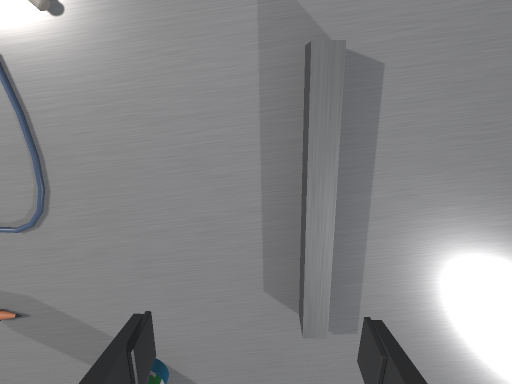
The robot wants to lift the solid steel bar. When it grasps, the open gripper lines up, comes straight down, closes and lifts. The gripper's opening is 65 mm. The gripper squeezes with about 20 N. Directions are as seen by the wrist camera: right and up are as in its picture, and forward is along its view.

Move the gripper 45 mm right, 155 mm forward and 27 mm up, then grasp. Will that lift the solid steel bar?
Yes
